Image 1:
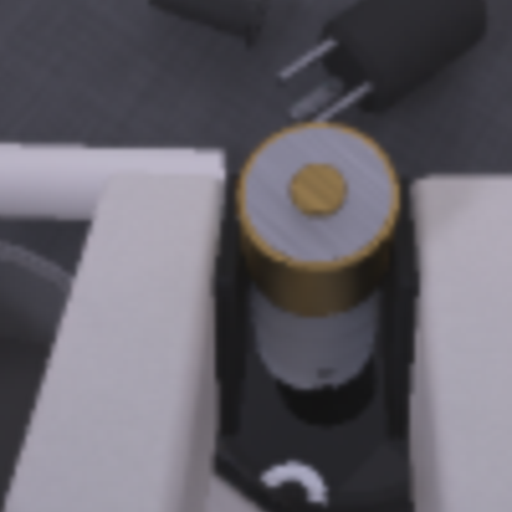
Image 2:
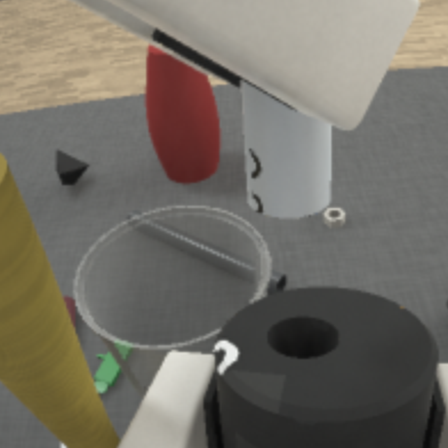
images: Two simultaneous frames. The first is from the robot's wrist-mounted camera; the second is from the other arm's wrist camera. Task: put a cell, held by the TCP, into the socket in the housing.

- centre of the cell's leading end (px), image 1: (315,336)
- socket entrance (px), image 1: (327,380)
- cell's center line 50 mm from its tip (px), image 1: (318,193)
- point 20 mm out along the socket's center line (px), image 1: (319,336)
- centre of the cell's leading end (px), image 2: (289,200)
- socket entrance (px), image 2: (303,336)
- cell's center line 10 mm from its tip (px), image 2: (287,146)
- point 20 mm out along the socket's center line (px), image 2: (304,247)
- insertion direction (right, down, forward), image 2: [-0.01, 0.95, 0.33]
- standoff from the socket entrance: 30 mm
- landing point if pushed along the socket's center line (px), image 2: (289,342)
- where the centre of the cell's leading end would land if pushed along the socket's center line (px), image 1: (327,401)
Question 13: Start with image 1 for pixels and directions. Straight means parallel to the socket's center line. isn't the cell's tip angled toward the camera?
no
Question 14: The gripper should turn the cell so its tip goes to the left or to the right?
So the tip goes to the right.
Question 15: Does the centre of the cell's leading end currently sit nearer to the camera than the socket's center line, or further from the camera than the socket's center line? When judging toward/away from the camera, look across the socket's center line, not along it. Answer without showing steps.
nearer
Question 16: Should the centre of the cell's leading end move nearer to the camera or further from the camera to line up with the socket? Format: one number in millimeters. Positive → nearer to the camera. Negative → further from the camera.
-3
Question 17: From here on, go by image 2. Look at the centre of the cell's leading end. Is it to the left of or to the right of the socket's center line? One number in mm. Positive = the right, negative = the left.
-3
